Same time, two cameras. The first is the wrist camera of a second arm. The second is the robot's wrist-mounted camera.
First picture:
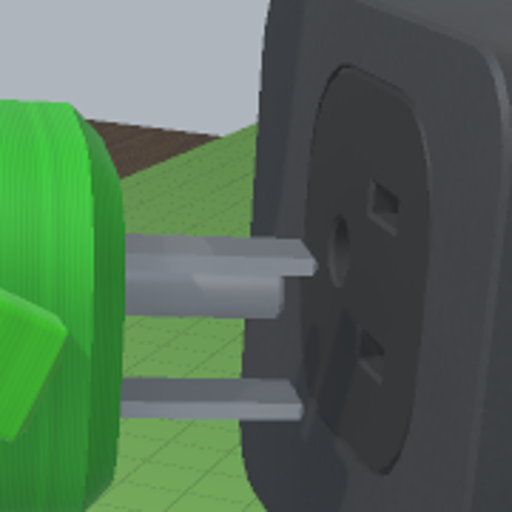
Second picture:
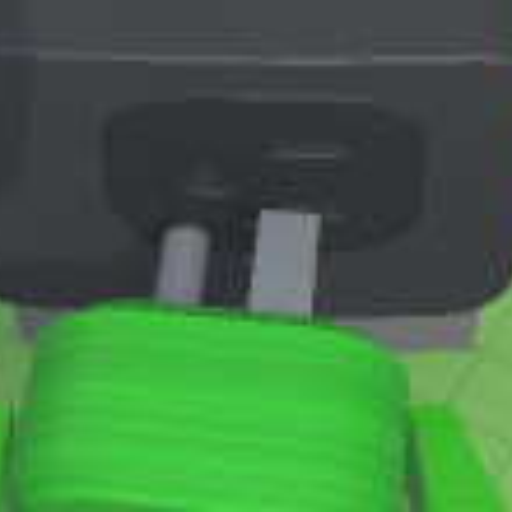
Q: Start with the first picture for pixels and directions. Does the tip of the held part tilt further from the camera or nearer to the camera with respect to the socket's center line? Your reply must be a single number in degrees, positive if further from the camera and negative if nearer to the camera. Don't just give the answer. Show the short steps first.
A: If it were straight, the held part would be seen about 74° from end-on
It's seen about 78° from end-on
Its back end leans 78 - 74 = 4° further from the camera, so its tip points nearer to the camera
Final answer: -4
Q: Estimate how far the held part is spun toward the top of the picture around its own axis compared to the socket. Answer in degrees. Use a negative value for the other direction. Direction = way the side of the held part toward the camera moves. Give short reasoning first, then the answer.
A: Across its tip, its midline runs from [286, 388] to [299, 233]
Matched to the socket, that would run from [286, 388] to [298, 232]
So it's rolled about 2° toward the bottom of the picture
Final answer: -2
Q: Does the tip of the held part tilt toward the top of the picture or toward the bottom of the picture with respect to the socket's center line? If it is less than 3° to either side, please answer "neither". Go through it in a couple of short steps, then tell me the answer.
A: Tip at [292, 312]
20 mm back along its center line: [65, 306]
If it were straight, that would be at [67, 311]
The difference has a component of 4.5 px toward the top of the picture
At about 11.76 px/mm, that's 4.5 / 11.76 = 0.4 mm
Its back end leans asin(0.4 / 20) = 1° that way, so its tip points toward the bottom of the picture
Final answer: neither
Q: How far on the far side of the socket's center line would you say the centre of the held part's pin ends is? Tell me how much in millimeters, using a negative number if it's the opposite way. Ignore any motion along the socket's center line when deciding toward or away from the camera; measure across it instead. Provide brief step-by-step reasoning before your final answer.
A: The first picture: tip at [292, 312], socket at [357, 267]
The second picture: tip at [241, 239], socket at [263, 182]
Let g be the gap along the axis, d the offset away from the first picture's camera, and s the offset downward in the first picture
s ≈ 3.9 mm
In the first picture it looks 5.7 mm out along the axis: 0.95 g + 0.3 d = 5.7
In the second picture it looks -2.2 mm across the axis (right is positive): -0.96 d + 0.27 s = -2.2
Solving: g = 4.9 mm, d = 3.4 mm
Final answer: 3.4
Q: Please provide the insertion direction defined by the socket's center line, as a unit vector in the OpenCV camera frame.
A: [0.96, -0.03, 0.26]
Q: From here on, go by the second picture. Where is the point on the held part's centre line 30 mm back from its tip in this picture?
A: [208, 477]
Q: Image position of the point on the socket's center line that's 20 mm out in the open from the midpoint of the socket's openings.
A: [258, 335]
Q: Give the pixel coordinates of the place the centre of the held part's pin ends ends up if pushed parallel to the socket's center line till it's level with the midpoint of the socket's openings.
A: [243, 204]
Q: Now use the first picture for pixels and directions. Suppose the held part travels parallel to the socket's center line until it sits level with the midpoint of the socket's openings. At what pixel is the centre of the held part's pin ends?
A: [345, 312]
